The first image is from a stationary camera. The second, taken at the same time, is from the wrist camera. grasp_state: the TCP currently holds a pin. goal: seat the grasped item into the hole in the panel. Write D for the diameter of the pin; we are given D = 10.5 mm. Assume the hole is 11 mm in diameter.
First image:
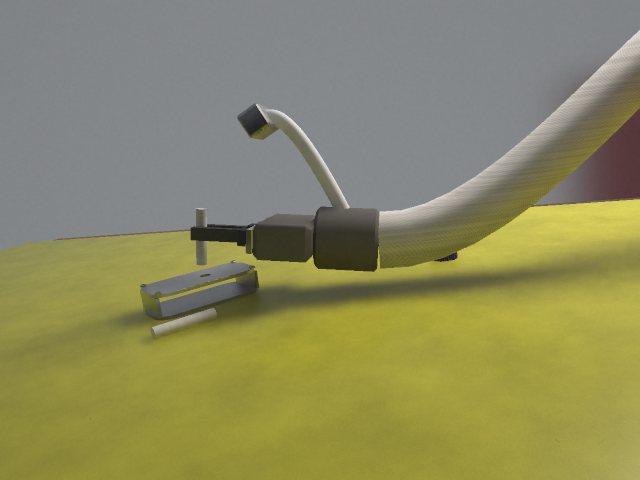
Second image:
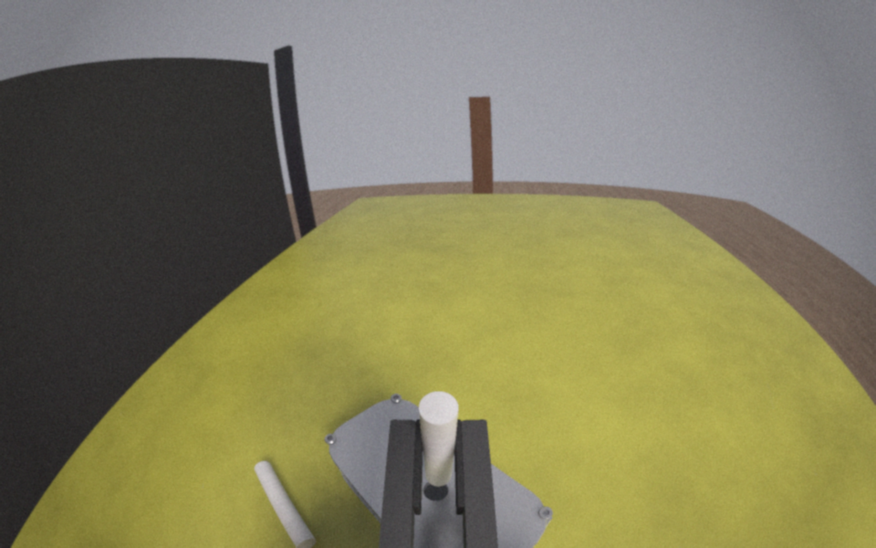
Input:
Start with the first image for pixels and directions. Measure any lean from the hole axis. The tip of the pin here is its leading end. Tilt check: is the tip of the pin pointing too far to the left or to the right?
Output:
left

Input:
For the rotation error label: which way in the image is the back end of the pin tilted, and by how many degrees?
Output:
Right, 9°

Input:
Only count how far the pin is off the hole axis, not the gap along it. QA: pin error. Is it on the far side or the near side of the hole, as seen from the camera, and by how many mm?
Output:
Far side, 2.6 mm

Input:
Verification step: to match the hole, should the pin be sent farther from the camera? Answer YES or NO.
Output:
NO

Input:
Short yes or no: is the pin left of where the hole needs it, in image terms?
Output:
Yes

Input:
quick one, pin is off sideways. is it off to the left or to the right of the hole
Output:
to the left
